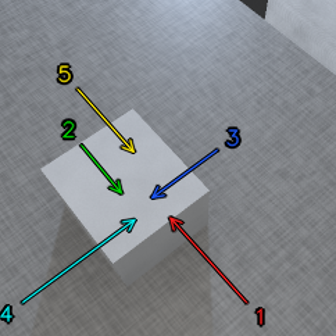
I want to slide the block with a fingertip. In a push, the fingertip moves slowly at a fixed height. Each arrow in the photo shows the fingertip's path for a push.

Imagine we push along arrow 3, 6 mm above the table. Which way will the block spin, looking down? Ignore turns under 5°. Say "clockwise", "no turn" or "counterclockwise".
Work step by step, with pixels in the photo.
The push goes from (217, 150) to (152, 197).
In the photo, it goes mostly left.
The center of mass is at (130, 198). Projected to the push's height, it's at (134, 210).
The push's line passes through the center of mass.
Pushing left, through the center of mass, slides it with almost no turn.
Answer: no turn
